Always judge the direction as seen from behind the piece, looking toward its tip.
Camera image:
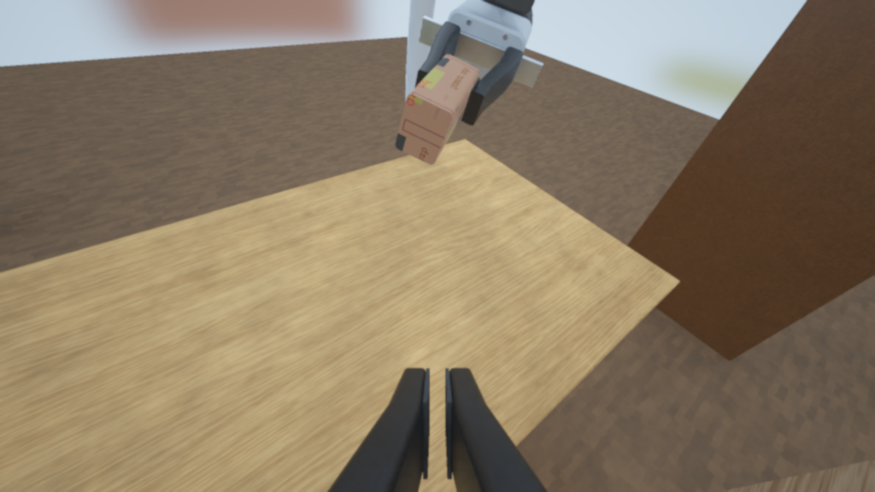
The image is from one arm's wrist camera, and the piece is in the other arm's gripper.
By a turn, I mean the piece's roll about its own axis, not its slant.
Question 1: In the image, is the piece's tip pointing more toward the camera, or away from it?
toward

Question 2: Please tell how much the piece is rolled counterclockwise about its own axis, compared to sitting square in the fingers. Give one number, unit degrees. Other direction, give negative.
4.1
